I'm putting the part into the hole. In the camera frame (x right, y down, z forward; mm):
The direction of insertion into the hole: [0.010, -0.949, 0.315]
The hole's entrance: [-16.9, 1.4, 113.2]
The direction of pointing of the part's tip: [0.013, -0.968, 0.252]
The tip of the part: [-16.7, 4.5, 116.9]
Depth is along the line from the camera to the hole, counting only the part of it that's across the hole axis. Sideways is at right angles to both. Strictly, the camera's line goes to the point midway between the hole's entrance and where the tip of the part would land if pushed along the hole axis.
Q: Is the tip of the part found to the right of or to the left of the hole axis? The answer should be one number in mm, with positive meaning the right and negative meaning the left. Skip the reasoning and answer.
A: 0.9
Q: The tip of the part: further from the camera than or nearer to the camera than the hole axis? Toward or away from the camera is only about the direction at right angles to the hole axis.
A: further
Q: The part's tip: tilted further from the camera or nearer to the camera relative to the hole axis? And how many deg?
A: 4° nearer
